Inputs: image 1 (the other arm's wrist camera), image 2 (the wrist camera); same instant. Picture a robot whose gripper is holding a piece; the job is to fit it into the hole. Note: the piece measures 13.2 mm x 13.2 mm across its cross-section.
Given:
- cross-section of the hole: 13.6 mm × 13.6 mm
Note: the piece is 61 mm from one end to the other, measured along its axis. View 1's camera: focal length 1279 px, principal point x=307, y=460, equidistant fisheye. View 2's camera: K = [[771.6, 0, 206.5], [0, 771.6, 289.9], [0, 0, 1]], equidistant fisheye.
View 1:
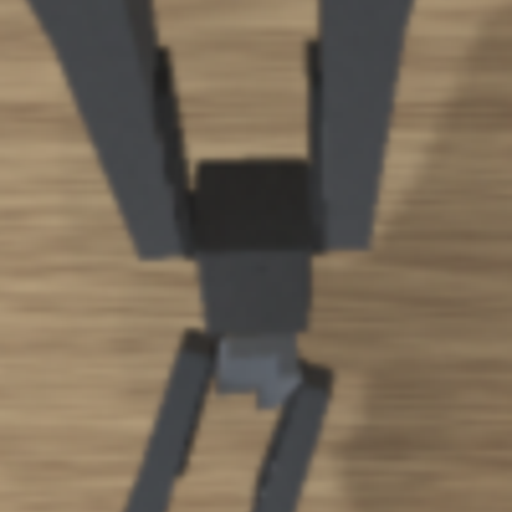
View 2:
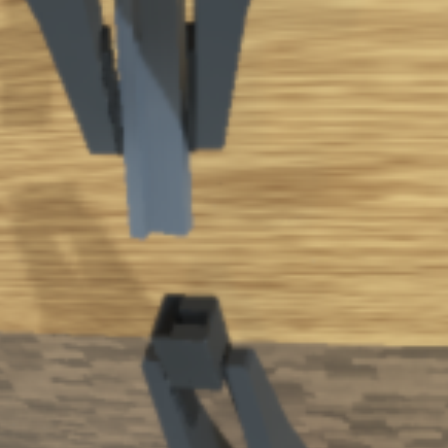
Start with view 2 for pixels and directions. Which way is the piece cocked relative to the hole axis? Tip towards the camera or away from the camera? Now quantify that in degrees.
towards, 16°
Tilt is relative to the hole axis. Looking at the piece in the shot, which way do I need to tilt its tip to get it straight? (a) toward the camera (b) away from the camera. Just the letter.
b
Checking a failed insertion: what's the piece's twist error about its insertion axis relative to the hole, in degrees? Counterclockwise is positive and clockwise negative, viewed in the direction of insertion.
-6°
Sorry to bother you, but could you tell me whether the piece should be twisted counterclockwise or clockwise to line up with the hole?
Counterclockwise
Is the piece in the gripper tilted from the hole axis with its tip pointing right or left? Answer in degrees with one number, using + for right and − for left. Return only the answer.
-14
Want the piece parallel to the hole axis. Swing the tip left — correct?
no
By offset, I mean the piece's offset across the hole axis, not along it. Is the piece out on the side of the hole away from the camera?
Yes
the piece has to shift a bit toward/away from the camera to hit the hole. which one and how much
toward, 5 mm
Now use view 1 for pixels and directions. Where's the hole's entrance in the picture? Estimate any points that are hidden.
x=256, y=290
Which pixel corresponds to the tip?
x=261, y=346
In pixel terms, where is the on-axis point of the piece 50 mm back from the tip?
x=246, y=378
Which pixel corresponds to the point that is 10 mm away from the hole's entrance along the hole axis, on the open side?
x=258, y=322
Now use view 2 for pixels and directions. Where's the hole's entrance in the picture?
x=184, y=316
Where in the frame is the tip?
x=165, y=230
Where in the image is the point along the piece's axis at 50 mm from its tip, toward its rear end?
x=155, y=34
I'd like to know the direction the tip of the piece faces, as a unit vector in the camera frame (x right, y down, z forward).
[0.02, 0.86, 0.51]
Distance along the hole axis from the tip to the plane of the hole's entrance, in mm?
28 mm
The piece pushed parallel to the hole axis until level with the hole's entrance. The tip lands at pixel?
x=188, y=301
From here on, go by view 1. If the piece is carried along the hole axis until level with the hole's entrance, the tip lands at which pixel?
x=256, y=261
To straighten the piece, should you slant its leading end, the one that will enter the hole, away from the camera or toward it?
away
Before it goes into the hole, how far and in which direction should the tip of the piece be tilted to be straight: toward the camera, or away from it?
21° away from the camera
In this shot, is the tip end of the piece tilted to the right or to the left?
It's tilted to the right.
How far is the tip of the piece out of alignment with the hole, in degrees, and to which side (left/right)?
4 degrees, right
